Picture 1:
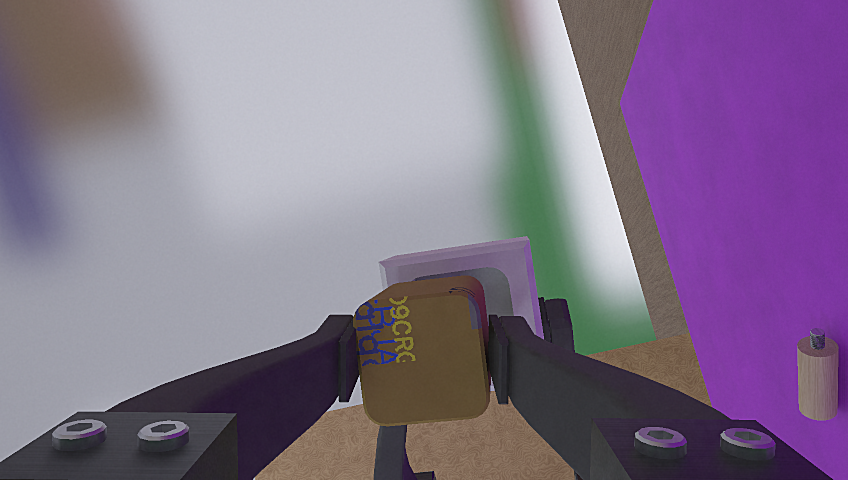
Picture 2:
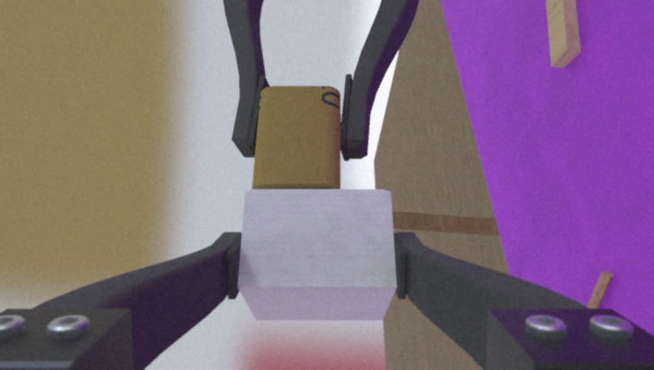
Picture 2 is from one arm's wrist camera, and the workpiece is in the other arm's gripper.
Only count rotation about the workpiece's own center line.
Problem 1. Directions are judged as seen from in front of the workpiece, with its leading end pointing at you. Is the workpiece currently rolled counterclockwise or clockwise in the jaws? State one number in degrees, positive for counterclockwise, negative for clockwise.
-7
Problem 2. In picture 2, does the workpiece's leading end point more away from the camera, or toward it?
Toward
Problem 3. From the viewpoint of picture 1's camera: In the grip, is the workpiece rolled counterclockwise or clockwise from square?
Counterclockwise
